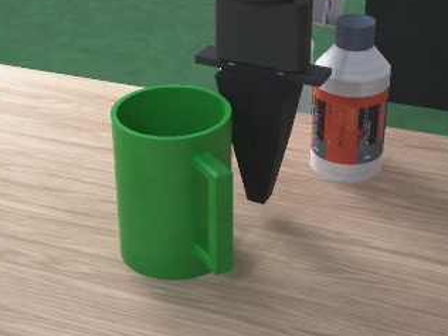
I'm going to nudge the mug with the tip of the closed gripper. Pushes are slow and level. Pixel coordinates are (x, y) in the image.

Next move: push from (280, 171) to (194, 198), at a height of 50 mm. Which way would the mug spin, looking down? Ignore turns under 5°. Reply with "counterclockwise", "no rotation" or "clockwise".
clockwise
